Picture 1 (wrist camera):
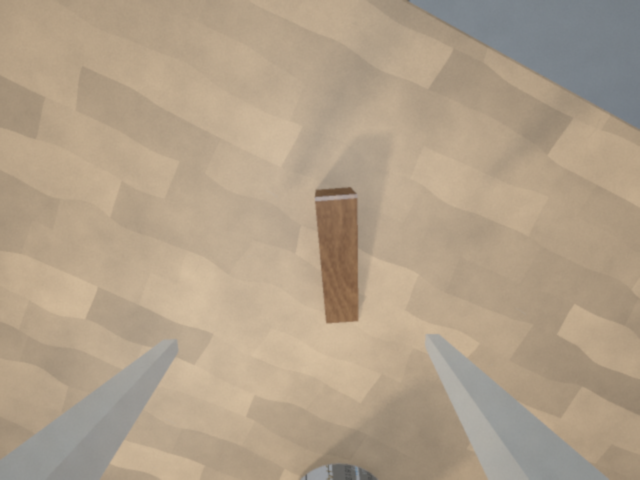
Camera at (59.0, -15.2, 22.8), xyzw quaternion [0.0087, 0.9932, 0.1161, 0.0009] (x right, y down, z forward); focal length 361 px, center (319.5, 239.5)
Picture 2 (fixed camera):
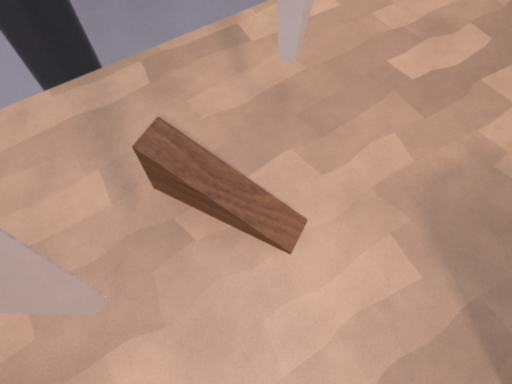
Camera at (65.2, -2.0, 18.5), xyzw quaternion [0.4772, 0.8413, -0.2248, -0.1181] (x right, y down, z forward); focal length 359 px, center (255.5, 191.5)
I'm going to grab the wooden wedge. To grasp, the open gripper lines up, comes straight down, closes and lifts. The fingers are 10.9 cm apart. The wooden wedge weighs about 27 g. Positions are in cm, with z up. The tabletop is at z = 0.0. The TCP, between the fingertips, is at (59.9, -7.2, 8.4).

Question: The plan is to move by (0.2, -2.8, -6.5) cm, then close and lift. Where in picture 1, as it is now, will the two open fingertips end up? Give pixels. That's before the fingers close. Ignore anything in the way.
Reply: (211, 247) and (393, 243)

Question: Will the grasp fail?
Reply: No.

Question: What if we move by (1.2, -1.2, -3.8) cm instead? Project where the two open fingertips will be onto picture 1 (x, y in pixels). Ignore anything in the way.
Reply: (179, 288) and (382, 284)

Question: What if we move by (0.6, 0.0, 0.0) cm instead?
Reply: (163, 345) and (411, 339)
